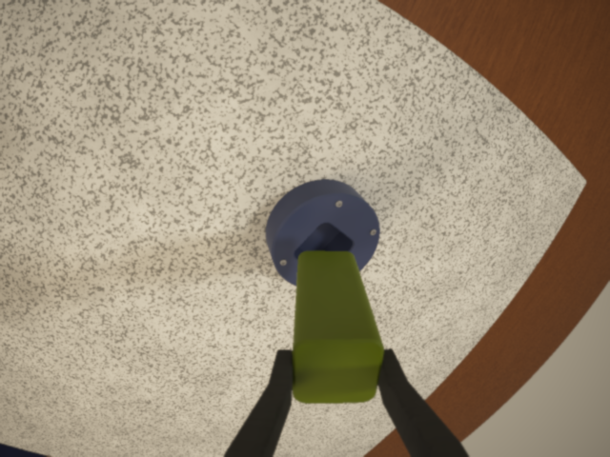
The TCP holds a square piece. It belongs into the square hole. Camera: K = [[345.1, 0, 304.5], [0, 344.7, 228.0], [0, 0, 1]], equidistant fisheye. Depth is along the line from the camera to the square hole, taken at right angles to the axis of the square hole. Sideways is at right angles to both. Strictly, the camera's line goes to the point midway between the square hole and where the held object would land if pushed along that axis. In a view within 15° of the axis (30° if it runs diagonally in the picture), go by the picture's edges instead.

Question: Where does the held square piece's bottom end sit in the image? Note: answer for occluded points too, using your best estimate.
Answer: [325, 276]
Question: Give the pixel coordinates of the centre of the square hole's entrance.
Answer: [324, 249]
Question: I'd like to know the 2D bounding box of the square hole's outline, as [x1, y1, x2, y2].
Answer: [291, 220, 356, 276]
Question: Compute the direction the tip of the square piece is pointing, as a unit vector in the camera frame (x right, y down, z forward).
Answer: [0.01, -0.31, 0.95]
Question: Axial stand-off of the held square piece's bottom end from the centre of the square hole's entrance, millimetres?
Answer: 39.6 mm
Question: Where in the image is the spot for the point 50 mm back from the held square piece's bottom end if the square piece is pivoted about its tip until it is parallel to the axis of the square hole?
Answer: [352, 328]
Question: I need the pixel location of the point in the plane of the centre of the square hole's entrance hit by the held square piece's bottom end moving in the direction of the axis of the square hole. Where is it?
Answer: [309, 245]
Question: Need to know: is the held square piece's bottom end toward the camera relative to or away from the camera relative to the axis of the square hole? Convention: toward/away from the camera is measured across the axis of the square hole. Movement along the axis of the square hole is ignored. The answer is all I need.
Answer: Toward
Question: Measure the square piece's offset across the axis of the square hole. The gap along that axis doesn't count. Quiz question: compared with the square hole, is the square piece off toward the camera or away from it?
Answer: Toward it
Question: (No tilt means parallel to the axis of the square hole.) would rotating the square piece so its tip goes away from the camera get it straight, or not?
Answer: no
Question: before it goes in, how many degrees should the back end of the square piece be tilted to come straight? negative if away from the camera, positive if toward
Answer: -20°
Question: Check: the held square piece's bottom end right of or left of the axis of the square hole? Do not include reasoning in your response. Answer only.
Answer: Left
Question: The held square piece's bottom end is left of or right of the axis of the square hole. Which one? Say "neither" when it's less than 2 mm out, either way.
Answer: Left
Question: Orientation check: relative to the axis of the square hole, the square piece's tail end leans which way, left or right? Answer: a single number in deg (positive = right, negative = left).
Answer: -8
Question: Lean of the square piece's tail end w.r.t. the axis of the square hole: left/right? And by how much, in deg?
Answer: Left, 8 degrees
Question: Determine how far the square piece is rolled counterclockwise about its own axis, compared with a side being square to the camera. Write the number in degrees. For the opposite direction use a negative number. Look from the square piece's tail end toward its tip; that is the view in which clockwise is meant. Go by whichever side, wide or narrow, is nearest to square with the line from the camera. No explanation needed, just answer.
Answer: -8
